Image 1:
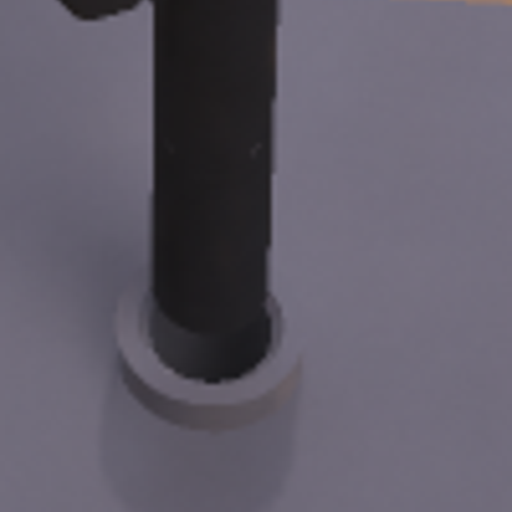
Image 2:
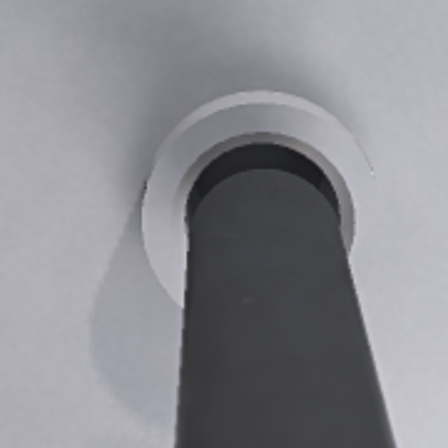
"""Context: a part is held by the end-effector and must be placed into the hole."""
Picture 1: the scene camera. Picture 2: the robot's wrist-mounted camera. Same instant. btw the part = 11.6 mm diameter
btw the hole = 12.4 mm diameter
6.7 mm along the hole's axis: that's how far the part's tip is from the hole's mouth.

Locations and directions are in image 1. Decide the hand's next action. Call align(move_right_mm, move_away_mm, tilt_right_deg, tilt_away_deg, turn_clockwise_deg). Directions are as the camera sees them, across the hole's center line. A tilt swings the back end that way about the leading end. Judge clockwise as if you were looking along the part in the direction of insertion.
align(0.1, -0.2, 0, 0, 0)

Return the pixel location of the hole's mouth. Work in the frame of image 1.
[210, 324]

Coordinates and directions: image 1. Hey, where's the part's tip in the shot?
[210, 286]

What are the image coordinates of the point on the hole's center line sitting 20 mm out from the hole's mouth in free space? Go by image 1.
[212, 213]

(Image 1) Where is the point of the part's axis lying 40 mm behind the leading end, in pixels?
[214, 52]

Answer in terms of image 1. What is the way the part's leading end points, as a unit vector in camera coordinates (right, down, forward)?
[0.10, 0.66, 0.74]

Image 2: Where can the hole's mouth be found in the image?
[263, 224]

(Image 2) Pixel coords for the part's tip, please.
[265, 244]

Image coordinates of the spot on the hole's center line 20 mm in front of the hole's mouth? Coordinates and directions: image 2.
[270, 302]

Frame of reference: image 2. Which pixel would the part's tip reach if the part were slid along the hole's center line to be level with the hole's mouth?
[262, 221]

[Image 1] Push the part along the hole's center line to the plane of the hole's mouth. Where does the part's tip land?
[209, 322]
